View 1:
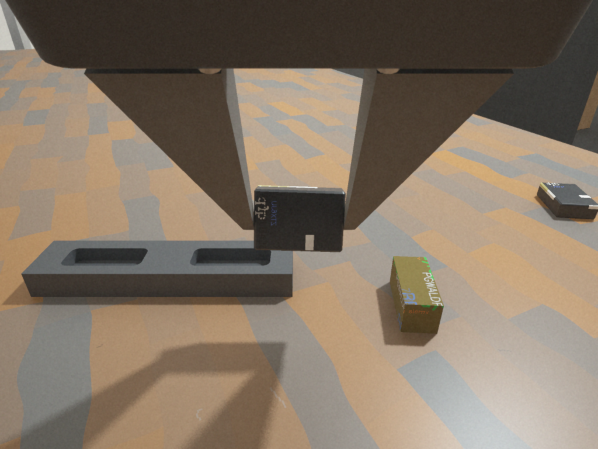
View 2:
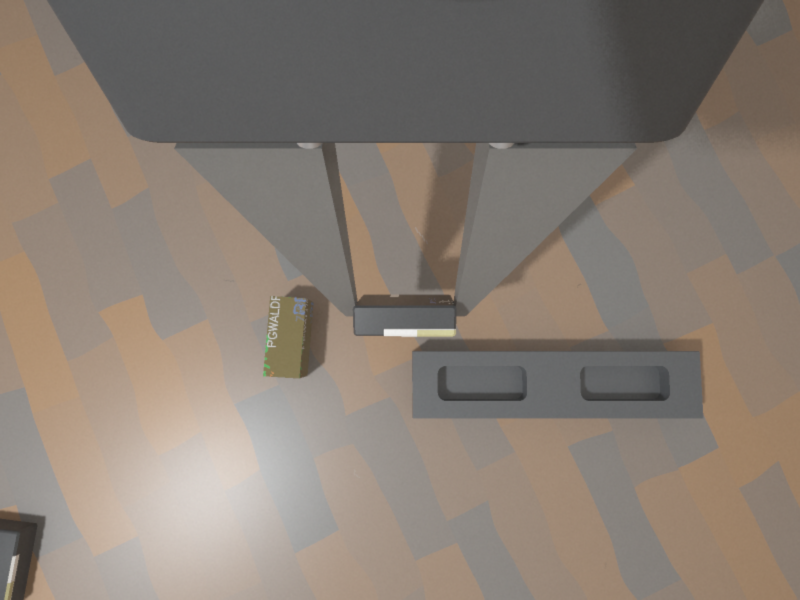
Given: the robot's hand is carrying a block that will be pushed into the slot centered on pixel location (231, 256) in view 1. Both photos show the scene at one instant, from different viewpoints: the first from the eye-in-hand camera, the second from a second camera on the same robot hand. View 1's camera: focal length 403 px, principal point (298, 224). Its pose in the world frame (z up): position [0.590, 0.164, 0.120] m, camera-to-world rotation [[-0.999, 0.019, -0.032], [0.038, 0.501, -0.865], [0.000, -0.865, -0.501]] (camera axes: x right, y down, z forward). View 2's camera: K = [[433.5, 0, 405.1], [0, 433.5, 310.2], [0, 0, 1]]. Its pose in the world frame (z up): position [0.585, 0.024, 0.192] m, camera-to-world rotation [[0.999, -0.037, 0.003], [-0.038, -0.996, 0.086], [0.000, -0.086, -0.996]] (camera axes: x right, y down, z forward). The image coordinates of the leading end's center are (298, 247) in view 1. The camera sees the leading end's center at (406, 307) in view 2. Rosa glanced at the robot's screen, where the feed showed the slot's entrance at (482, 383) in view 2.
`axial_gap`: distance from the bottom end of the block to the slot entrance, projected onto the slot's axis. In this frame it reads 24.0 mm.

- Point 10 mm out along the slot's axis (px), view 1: (229, 238)
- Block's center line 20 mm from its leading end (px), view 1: (299, 194)
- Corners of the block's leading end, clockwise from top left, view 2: (363, 296), (449, 296), (449, 319), (364, 319)
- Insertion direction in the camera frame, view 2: [0.00, 0.09, 1.00]
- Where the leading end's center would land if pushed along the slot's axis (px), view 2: (406, 313)
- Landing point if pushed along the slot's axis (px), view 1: (298, 297)
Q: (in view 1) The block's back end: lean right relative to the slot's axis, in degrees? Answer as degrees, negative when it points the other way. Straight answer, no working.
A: 4
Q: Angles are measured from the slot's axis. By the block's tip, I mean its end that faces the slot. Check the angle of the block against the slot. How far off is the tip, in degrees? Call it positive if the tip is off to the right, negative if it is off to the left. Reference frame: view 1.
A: -4°
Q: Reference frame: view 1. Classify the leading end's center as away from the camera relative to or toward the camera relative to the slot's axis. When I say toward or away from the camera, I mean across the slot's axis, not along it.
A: Toward
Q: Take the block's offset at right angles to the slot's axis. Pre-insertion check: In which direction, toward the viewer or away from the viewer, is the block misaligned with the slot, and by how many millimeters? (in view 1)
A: Toward the viewer, 32.2 mm
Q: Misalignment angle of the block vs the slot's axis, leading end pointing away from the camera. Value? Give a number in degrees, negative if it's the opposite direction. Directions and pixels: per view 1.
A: -16
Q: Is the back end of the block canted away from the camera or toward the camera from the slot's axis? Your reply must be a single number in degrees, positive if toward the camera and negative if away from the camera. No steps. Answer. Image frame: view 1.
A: -16
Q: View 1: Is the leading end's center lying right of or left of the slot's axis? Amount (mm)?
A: Right, 27.6 mm
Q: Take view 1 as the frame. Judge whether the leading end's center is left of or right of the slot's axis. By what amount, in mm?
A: Right, 27.6 mm
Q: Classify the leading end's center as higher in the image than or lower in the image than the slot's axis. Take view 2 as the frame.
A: Higher
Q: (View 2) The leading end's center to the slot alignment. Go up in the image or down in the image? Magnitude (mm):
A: Down, 28.9 mm
